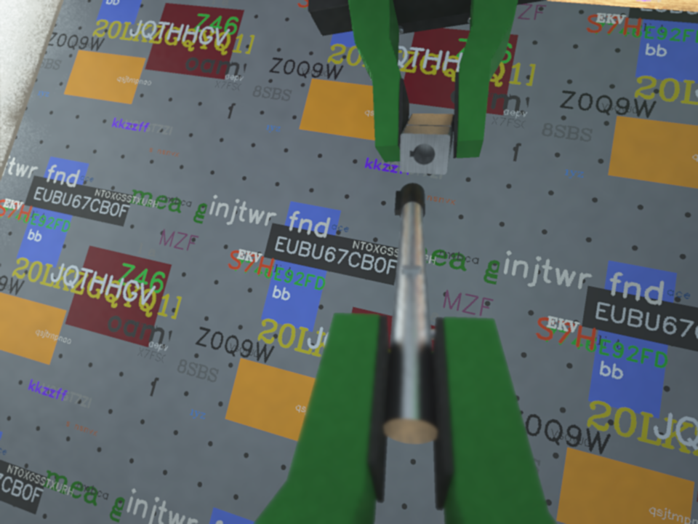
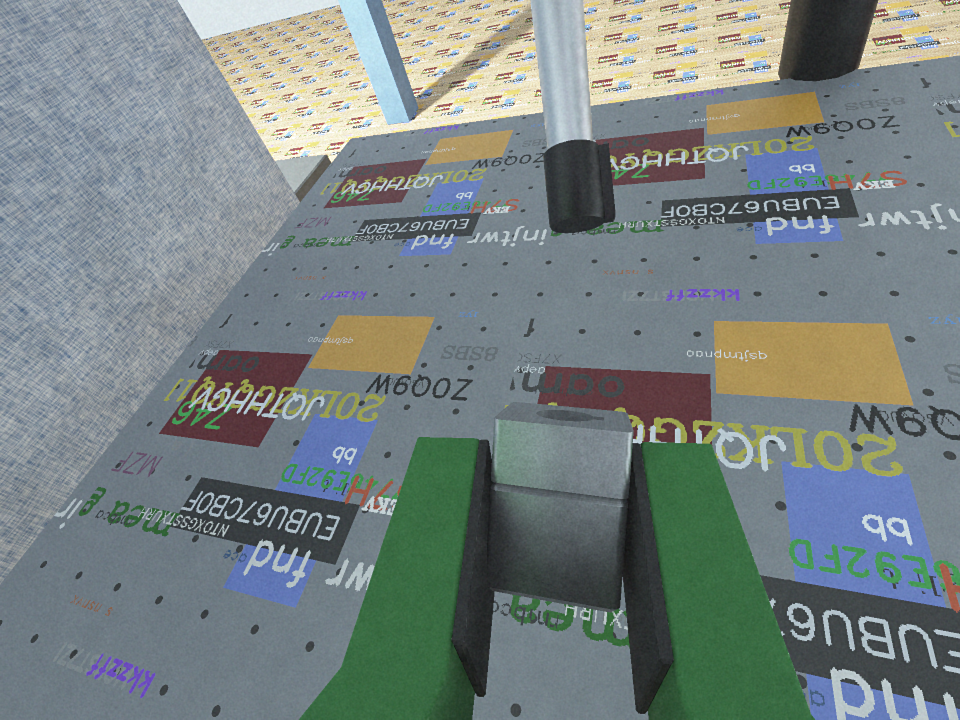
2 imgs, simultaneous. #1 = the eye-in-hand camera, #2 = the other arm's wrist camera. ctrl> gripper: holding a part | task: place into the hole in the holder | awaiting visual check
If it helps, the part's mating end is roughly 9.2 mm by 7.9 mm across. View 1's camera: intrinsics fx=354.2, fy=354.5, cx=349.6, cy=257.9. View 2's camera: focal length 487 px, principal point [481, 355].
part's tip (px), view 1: [412, 192]
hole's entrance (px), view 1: [423, 154]
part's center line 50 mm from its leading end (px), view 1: [411, 318]
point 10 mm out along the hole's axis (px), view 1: [420, 165]
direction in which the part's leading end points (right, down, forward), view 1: [0.13, -0.69, 0.71]
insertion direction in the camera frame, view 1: [0.29, -0.62, 0.73]
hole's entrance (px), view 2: [565, 415]
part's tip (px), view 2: [577, 225]
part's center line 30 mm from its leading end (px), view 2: [558, 22]
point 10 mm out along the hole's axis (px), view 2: [569, 345]
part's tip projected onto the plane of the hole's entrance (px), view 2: [565, 413]
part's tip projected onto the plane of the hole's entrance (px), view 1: [423, 158]
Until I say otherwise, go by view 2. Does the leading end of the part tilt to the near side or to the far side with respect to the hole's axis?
near side
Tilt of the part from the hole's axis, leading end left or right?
right
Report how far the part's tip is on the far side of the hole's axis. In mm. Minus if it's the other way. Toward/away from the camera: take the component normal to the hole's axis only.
1
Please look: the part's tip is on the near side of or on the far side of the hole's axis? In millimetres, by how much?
far side, 1 mm
